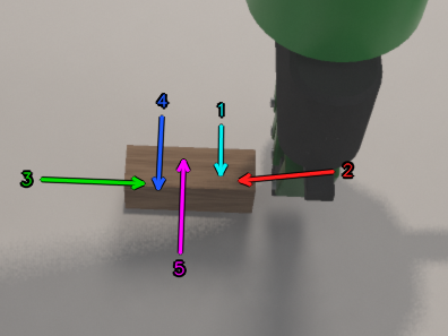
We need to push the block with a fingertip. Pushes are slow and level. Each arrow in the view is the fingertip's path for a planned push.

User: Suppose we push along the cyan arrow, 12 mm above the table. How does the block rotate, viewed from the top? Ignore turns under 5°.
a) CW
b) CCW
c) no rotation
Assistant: a
